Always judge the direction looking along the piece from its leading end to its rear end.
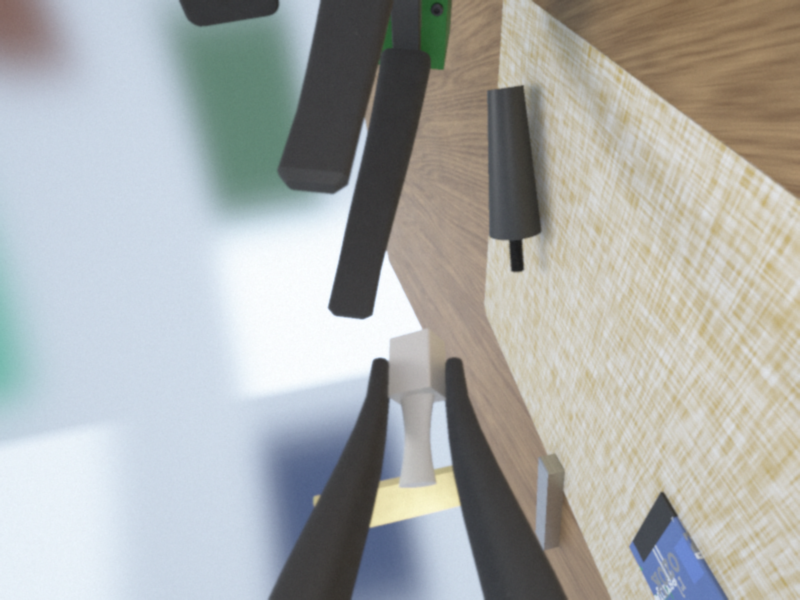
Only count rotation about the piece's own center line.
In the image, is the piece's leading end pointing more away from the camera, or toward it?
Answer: Away
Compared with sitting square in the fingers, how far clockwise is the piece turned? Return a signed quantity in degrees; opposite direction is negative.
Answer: 29
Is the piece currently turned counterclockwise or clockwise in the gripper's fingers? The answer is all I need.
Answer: Clockwise
